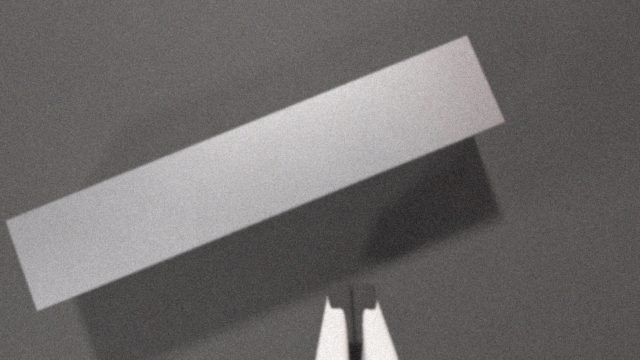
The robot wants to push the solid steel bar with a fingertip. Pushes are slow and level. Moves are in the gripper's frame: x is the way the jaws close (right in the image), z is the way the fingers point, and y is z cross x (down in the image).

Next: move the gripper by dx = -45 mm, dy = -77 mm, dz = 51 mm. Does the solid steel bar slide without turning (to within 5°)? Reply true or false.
false

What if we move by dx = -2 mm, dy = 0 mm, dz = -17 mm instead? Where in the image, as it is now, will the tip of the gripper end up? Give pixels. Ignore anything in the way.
(346, 334)
